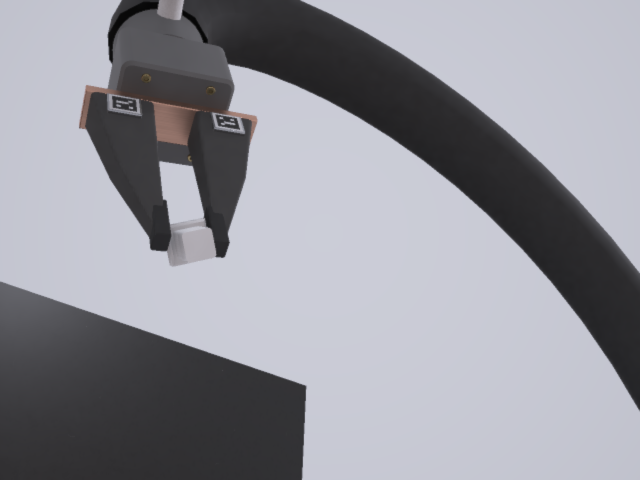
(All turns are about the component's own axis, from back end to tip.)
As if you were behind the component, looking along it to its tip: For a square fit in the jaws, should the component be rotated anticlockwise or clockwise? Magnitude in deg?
Anticlockwise, 18°

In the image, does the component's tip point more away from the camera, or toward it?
Toward
